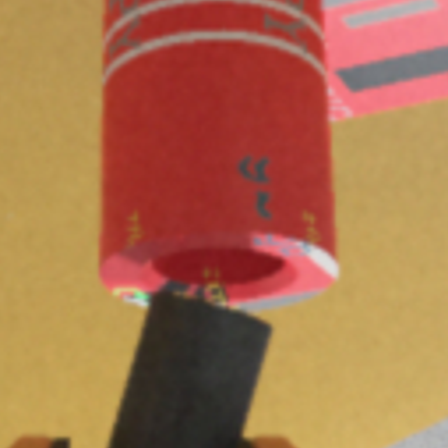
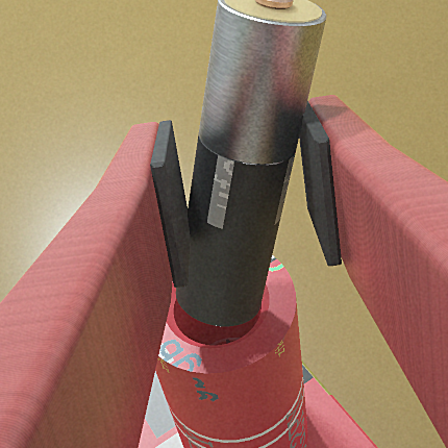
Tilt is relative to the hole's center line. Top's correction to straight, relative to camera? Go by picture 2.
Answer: 10° toward the camera.
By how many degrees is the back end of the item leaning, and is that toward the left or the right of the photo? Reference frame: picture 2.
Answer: 18°, toward the right.
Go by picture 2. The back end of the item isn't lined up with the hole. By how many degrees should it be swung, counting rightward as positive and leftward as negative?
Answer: -18°
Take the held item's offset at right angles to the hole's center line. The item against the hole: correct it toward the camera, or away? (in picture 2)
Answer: away
